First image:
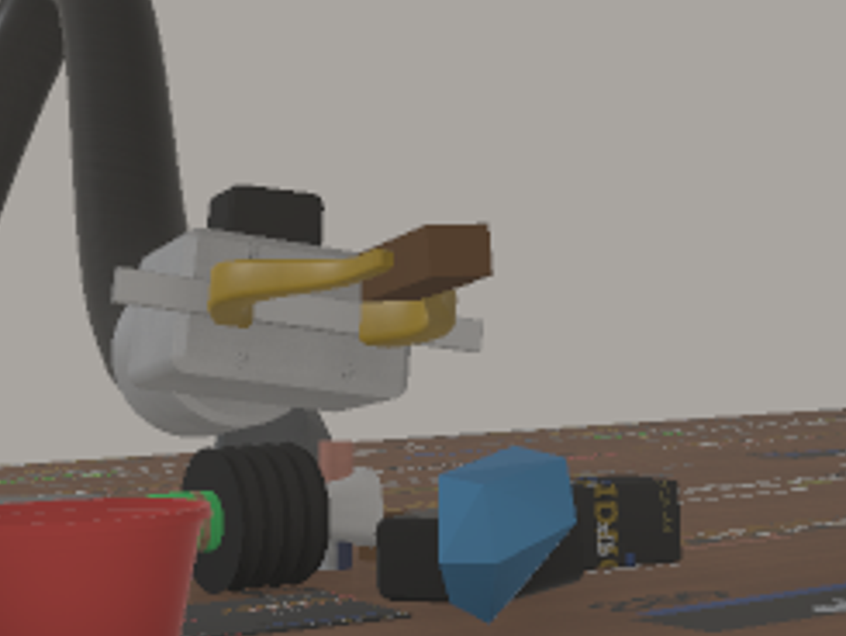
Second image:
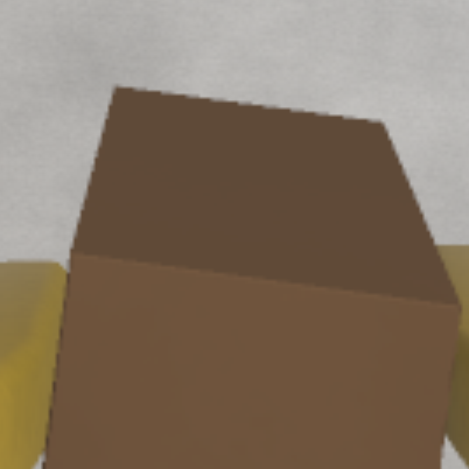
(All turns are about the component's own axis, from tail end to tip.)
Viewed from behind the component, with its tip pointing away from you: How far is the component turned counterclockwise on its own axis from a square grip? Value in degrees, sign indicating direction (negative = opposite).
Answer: -10

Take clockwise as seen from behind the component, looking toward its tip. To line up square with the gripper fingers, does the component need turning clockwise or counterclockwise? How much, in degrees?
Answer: Counterclockwise, 10°

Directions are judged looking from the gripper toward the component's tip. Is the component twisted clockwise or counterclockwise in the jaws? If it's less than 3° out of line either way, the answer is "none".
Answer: Clockwise

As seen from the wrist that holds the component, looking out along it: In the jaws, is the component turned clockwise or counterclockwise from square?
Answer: Clockwise
